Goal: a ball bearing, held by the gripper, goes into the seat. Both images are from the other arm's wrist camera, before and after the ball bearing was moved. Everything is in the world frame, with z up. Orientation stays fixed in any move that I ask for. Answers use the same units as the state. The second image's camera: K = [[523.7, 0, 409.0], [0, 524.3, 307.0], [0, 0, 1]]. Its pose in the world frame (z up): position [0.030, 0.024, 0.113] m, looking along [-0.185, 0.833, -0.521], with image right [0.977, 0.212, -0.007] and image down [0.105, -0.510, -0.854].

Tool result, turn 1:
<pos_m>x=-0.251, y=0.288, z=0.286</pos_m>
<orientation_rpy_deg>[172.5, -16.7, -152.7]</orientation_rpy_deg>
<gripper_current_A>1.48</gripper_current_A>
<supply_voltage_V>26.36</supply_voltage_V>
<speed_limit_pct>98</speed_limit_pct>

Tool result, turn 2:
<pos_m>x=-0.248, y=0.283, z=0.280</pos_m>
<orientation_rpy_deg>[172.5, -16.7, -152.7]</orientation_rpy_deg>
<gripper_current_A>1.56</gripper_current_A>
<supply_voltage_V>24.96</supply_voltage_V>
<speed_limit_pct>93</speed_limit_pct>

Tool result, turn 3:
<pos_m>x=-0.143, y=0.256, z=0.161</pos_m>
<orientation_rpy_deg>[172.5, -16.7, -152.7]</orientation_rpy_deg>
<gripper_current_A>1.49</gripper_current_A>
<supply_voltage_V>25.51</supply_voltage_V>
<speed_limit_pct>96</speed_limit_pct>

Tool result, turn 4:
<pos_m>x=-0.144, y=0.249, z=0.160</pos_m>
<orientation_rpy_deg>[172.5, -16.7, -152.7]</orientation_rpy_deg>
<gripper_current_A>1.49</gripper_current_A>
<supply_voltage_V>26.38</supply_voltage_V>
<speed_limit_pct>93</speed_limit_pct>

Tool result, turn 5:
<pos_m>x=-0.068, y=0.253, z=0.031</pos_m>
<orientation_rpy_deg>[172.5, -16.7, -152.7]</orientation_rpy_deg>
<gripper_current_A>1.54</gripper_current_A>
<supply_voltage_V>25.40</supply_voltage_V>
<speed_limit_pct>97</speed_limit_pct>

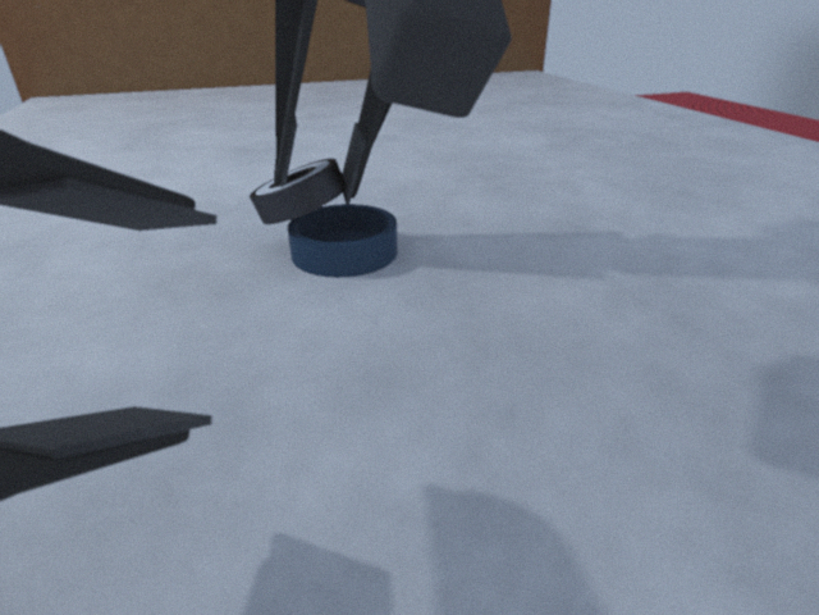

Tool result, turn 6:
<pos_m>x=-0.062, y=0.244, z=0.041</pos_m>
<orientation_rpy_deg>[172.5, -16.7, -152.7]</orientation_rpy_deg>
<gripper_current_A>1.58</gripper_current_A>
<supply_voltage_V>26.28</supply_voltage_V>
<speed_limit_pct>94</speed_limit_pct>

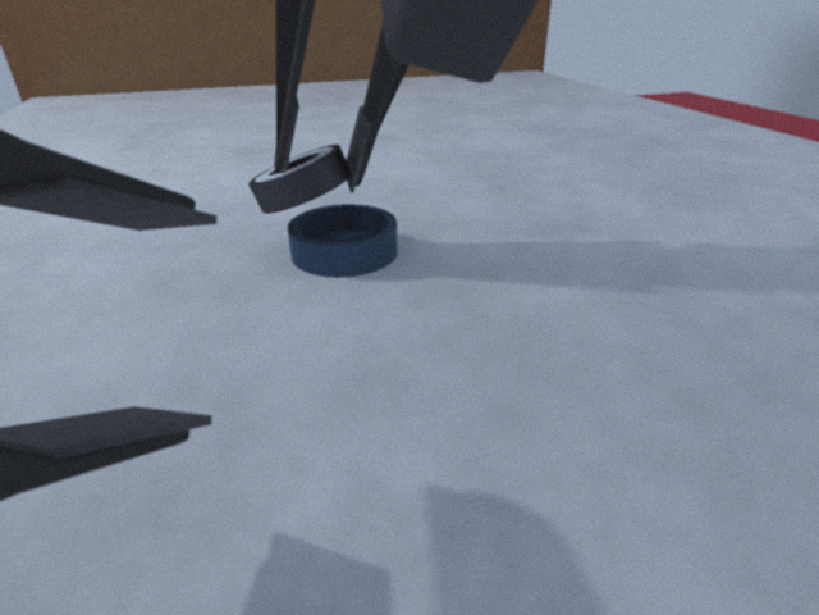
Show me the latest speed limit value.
94%
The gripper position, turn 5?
x=-0.068, y=0.253, z=0.031
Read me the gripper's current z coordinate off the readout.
0.041
